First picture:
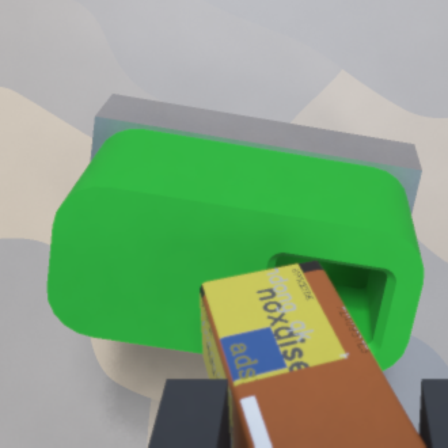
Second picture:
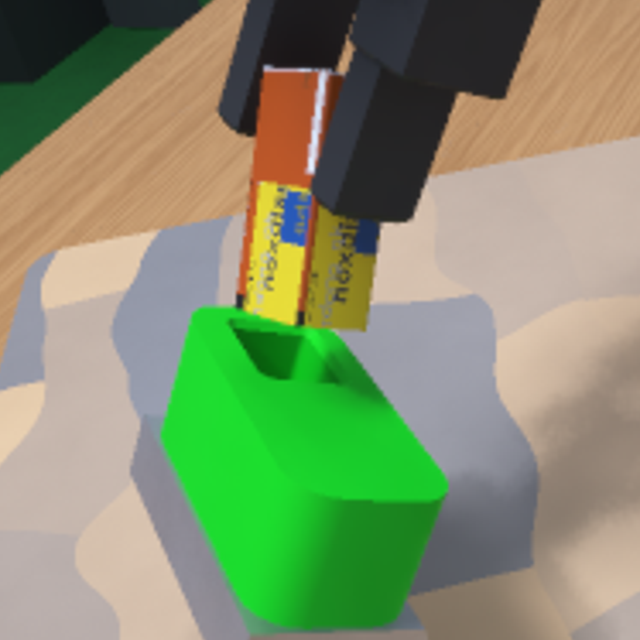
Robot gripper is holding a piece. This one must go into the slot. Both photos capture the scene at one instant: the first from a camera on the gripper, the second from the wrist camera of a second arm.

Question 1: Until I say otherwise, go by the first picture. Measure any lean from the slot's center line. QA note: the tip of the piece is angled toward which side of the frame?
Left
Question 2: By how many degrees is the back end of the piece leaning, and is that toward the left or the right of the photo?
19°, toward the right.
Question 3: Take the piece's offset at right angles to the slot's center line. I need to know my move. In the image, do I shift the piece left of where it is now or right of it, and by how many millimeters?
Right of it, 14.4 mm
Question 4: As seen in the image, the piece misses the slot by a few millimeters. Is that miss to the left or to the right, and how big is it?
To the left, 14.4 mm
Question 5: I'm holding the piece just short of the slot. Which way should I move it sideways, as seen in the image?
Right.
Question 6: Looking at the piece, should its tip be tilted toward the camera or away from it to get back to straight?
away
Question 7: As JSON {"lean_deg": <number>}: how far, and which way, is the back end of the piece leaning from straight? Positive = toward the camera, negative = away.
{"lean_deg": -2}
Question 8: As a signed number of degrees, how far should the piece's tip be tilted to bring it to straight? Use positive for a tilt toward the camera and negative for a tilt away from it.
-2°
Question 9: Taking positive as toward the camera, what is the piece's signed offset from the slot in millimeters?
+9.3 mm
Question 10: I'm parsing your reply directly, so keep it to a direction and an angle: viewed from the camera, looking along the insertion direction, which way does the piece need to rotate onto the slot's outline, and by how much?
clockwise 10°
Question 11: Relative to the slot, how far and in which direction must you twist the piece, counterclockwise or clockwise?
Twist it 10° clockwise.
